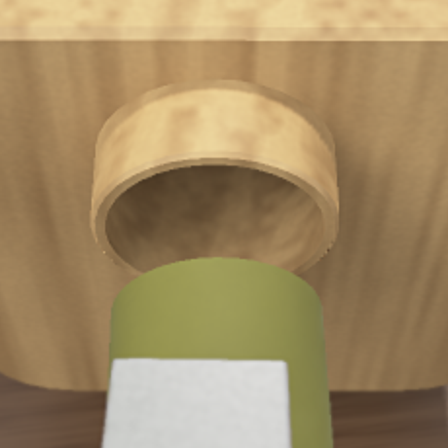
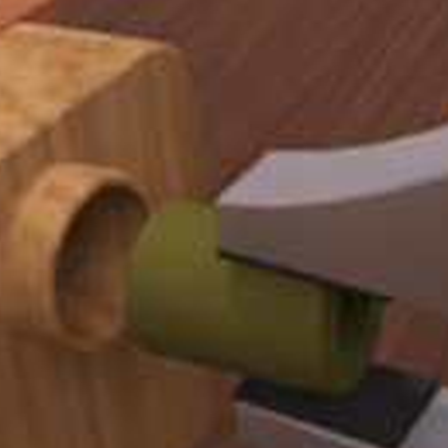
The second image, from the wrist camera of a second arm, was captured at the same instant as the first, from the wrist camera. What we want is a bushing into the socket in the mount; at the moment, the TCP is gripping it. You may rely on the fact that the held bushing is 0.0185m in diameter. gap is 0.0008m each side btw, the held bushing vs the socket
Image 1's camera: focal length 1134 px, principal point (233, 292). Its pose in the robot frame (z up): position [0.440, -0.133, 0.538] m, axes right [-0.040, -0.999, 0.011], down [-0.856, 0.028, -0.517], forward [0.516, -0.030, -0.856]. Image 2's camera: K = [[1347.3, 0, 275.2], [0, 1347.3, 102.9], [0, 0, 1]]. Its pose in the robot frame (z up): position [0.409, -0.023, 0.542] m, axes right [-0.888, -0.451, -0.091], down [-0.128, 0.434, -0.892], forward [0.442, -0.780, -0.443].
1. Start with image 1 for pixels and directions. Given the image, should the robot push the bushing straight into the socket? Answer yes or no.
Yes. It's lined up and straight, so guide it straight in.

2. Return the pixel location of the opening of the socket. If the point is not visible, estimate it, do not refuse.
(215, 231)

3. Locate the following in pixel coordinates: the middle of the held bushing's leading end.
(216, 317)

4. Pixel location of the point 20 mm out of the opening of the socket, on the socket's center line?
(214, 432)

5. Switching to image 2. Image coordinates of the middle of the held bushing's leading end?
(168, 277)

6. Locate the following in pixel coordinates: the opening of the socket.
(105, 263)

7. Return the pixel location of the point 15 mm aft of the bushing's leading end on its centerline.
(278, 299)

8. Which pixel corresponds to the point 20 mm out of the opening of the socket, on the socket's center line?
(245, 297)

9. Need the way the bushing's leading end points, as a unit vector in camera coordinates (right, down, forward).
[-0.88, -0.11, 0.47]

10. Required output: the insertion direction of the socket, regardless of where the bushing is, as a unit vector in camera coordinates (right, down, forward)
[-0.87, -0.14, 0.47]

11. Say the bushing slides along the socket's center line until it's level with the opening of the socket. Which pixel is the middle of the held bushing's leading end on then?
(106, 261)

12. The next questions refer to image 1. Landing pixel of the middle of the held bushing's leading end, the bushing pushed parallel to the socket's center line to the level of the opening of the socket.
(217, 230)

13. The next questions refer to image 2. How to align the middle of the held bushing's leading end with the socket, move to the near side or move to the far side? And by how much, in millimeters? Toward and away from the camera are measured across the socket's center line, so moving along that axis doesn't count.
0.0 mm

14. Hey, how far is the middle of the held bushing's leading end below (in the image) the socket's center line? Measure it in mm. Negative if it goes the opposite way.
-0.2
